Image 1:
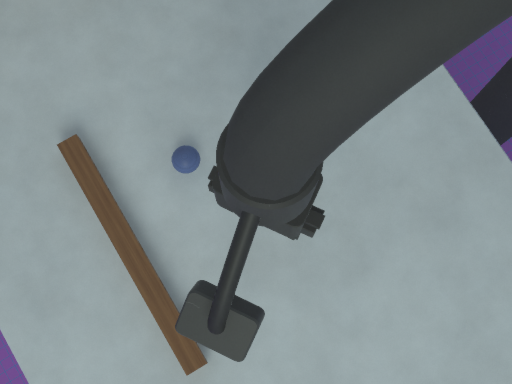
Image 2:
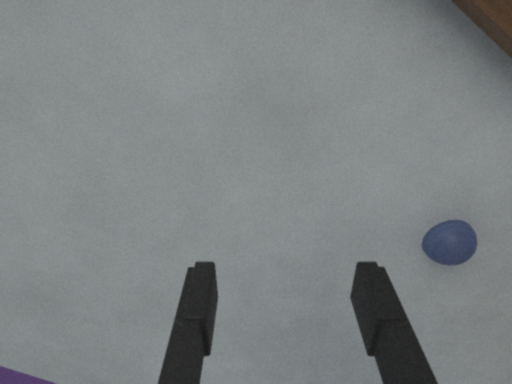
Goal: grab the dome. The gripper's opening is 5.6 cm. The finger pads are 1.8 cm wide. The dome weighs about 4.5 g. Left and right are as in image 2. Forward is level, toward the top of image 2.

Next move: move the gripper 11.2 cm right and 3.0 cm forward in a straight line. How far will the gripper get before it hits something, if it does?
All the way
